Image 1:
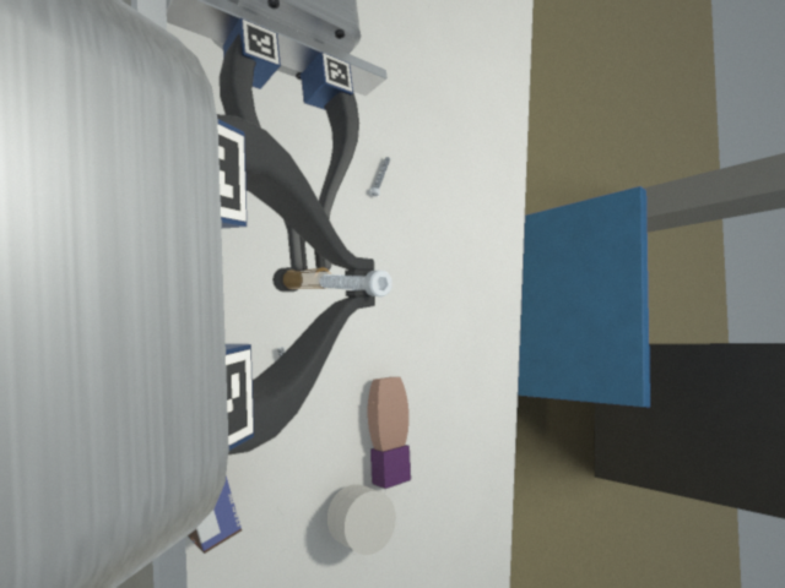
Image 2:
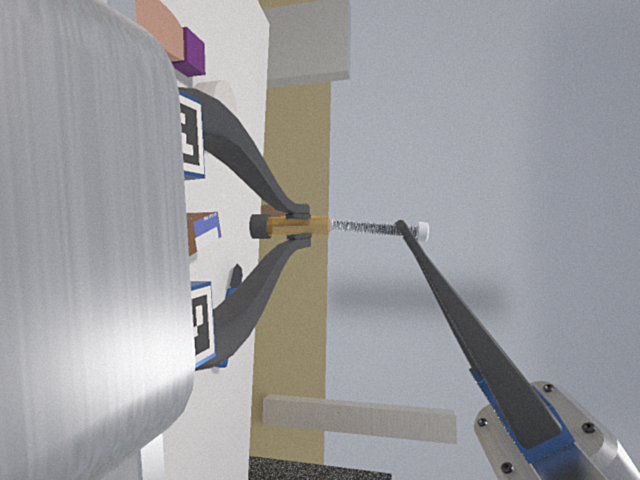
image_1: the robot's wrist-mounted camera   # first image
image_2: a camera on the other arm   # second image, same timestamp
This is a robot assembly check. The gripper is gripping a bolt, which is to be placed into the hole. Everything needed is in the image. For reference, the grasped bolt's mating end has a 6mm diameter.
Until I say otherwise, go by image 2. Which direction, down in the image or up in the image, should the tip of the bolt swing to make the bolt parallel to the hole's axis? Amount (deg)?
5.4° down

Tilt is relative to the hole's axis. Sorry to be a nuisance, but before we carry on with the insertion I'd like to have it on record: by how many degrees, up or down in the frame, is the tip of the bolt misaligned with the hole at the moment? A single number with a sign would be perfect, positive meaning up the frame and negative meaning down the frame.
+5.4°

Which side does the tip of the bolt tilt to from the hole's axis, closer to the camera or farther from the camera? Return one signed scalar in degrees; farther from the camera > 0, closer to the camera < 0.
-2.4

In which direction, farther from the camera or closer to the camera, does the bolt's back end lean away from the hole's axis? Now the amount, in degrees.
2.4° farther

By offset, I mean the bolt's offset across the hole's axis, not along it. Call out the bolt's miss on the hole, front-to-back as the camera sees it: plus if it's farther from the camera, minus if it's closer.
+1 mm

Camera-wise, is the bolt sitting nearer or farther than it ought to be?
farther
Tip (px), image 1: [325, 281]
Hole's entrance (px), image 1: [323, 278]
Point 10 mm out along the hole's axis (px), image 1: [336, 277]
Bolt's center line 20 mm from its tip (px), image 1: [348, 282]
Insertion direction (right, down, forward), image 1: [-0.64, 0.00, 0.77]
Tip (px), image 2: [331, 224]
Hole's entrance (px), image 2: [329, 225]
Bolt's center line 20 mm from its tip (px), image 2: [374, 228]
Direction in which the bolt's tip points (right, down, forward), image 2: [-0.99, -0.08, 0.08]
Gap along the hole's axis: 1 mm
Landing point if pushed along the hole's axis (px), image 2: [329, 224]
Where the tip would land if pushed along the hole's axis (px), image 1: [324, 281]
